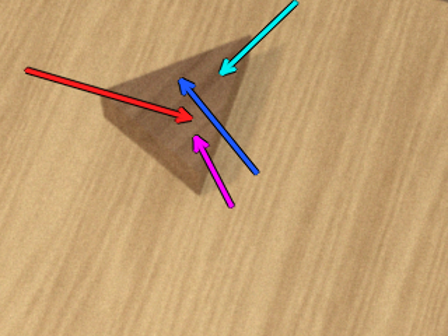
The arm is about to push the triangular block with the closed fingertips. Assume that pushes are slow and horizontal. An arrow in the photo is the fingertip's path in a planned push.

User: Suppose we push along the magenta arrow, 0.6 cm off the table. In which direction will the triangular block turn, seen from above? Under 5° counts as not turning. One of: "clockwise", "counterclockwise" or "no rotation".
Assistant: clockwise
